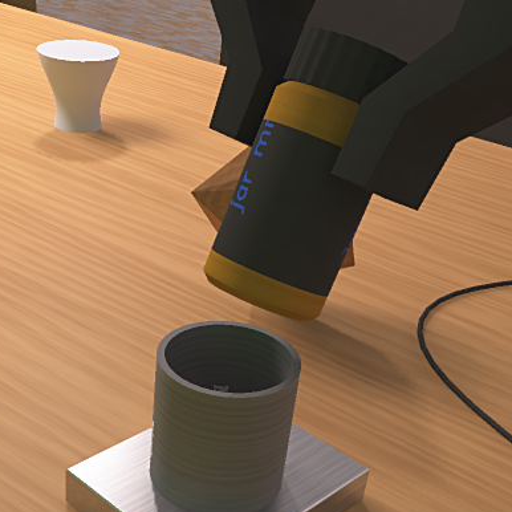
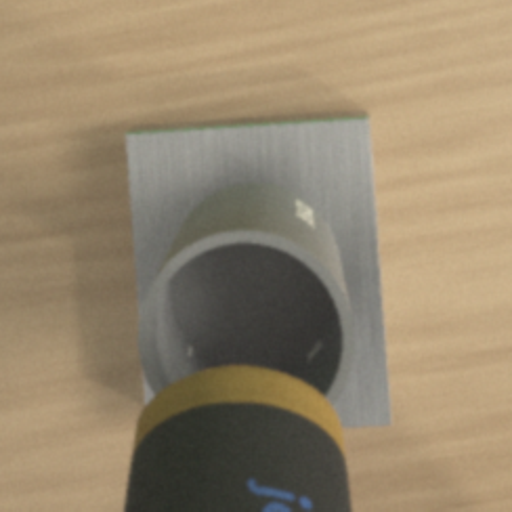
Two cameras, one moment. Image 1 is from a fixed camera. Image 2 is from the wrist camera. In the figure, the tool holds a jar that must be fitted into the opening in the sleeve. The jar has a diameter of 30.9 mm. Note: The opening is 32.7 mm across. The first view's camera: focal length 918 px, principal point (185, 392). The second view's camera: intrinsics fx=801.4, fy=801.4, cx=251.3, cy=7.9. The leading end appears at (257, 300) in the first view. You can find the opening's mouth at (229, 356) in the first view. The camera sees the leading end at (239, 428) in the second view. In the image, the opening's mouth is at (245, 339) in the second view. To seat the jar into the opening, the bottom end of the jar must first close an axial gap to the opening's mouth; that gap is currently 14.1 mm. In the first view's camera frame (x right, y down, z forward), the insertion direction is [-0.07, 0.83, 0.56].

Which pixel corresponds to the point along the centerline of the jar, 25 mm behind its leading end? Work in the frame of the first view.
(297, 204)
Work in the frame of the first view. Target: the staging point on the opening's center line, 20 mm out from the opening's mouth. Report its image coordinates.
(237, 286)
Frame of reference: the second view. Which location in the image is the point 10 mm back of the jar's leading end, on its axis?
(238, 493)
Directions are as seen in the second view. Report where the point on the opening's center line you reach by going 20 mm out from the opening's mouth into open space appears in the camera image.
(238, 396)
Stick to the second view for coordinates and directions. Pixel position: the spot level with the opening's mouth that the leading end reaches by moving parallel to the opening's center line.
(244, 384)
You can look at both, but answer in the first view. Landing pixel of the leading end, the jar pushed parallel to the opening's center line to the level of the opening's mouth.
(251, 348)
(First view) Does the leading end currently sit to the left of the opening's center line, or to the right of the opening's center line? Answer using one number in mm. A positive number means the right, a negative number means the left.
5
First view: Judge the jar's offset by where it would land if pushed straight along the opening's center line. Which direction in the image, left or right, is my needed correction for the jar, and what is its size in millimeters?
Left, 5 mm
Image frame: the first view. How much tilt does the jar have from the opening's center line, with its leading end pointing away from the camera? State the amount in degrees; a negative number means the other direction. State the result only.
-20.7
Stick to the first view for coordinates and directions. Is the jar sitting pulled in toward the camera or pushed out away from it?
Pushed out away from the camera, 5 mm.
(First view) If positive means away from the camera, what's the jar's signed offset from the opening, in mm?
+5 mm
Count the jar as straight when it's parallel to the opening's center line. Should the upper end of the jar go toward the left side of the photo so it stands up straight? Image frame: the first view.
Yes
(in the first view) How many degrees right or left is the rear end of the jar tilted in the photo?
15.7° right.
